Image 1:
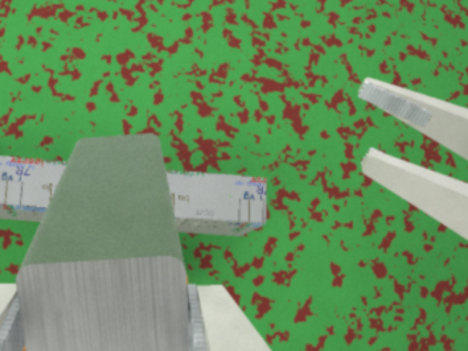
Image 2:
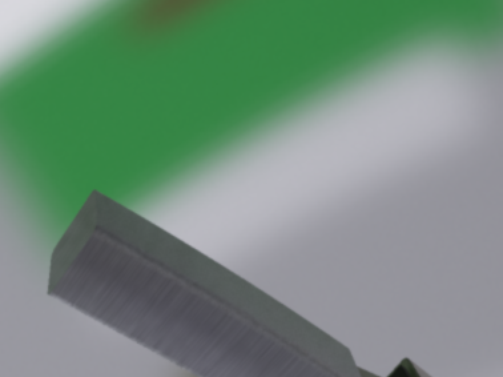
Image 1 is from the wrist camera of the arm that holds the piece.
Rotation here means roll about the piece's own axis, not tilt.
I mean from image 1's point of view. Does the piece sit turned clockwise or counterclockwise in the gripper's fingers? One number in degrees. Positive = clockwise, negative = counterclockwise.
-4
